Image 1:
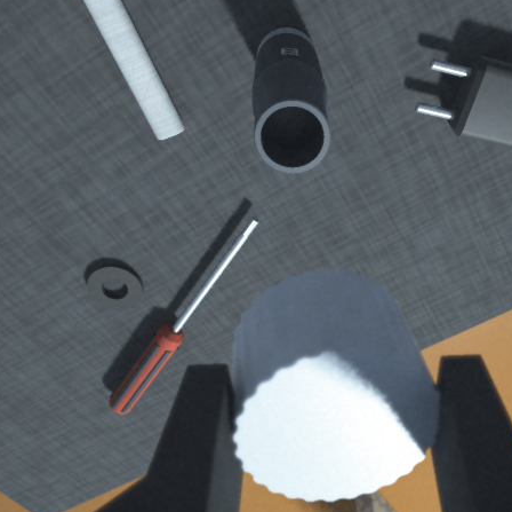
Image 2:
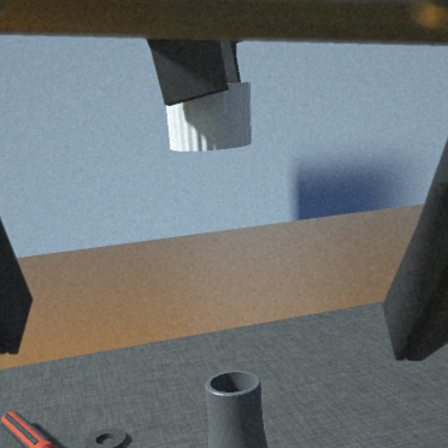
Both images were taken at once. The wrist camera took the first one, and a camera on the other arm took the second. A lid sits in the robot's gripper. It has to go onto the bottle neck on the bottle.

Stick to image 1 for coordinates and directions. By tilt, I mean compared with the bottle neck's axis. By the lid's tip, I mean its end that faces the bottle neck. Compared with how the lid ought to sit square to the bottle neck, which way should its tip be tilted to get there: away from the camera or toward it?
Toward it
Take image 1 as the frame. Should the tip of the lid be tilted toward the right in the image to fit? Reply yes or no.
yes
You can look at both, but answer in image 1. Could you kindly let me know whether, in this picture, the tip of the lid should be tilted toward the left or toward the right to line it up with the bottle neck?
The tip should be tilted toward the right.
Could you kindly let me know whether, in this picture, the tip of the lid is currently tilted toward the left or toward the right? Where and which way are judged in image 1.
The tip is tilted toward the left.
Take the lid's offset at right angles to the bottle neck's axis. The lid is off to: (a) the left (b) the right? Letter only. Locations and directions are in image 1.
b
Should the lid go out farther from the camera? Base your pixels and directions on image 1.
No
